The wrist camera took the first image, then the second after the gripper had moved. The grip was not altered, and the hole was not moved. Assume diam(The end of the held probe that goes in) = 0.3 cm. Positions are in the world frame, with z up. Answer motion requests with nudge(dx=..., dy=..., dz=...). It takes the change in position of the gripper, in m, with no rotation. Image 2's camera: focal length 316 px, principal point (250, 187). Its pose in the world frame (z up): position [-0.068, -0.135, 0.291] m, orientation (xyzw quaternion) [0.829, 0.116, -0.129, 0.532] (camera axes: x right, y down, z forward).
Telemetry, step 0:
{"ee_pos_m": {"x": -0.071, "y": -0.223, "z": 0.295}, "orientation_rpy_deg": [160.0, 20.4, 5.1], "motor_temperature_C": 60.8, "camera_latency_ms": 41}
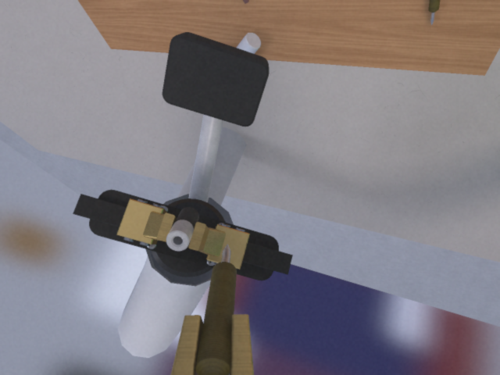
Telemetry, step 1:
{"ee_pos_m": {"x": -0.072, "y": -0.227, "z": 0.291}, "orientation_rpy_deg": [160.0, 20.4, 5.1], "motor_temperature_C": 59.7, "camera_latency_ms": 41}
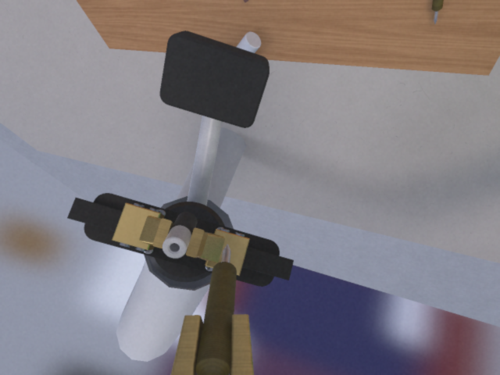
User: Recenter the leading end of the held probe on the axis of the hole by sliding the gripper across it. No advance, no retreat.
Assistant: nudge(dx=-0.018, dy=-0.002, dz=0.008)

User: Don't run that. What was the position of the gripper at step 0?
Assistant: {"x": -0.071, "y": -0.223, "z": 0.295}

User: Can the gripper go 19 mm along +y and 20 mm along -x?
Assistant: nudge(dx=-0.020, dy=0.019, dz=0.000)
